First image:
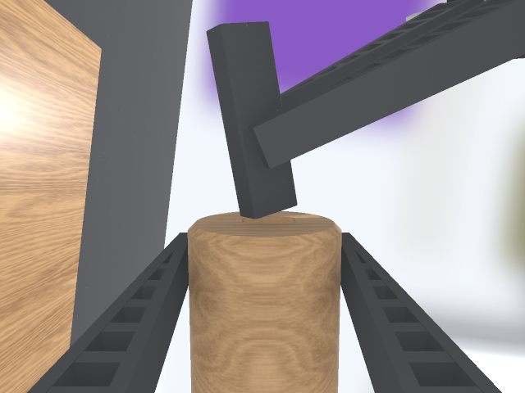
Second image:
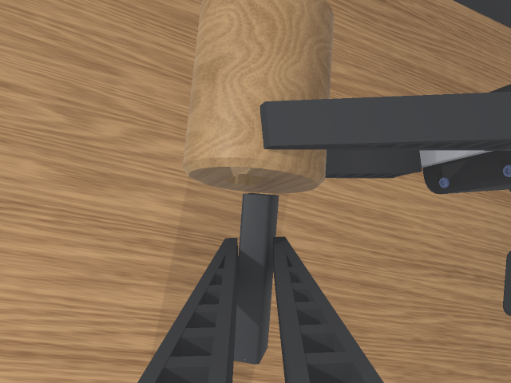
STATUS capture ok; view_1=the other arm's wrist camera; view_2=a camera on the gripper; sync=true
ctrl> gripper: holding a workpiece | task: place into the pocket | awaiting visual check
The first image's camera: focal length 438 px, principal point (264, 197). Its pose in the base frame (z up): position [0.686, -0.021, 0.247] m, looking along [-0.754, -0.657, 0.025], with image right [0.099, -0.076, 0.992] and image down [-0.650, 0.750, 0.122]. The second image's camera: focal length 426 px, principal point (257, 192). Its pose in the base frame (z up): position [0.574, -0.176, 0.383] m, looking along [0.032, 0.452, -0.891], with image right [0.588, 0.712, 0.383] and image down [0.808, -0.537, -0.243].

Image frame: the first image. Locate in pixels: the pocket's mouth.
(268, 219)
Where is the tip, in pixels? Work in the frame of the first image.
(269, 210)
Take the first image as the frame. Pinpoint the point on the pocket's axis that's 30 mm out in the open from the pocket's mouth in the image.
(269, 127)
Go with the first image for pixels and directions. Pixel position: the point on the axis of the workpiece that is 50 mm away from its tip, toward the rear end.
(240, 45)
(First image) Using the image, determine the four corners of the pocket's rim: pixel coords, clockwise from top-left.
(242, 217), (294, 217), (296, 223), (241, 223)
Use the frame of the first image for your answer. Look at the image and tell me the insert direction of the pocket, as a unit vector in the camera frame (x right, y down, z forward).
[0.00, 0.99, 0.13]
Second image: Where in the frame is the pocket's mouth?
(246, 179)
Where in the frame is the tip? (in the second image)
(261, 194)
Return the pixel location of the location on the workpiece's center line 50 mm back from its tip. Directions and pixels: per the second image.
(251, 337)
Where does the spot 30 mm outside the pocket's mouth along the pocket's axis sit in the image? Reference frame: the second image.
(238, 268)
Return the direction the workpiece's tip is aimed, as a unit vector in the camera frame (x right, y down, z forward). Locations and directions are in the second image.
[0.07, -1.00, -0.02]
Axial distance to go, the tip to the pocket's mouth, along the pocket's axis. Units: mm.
4.2 mm
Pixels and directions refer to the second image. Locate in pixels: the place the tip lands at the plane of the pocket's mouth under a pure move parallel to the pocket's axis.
(262, 182)
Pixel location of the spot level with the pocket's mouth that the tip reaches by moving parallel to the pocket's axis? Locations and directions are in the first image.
(269, 223)
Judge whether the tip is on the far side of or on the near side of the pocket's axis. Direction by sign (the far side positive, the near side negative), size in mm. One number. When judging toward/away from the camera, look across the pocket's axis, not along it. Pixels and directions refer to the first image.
-6.0
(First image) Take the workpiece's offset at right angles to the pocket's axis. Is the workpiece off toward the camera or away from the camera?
toward the camera
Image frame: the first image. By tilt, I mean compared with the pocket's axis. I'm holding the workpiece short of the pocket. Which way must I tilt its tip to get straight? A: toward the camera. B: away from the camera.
A
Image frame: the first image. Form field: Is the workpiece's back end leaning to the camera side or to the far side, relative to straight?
The back end leans 5° to the camera side.
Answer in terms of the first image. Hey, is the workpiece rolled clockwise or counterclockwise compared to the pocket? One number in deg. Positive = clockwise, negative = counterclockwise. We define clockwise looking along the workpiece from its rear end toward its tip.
-34
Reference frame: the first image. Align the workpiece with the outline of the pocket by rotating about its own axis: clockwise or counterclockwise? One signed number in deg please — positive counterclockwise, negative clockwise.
-34
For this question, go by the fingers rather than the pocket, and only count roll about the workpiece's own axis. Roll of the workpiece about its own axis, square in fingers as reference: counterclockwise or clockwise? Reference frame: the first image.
counterclockwise
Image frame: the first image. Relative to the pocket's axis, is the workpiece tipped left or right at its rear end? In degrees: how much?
left, 10°
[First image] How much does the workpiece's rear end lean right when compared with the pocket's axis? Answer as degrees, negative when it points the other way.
-10
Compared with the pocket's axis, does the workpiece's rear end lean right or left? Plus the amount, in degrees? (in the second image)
right, 1°
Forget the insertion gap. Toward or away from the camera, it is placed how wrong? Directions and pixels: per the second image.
Too far away from the camera
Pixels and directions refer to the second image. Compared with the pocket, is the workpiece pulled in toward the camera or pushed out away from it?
Pushed out
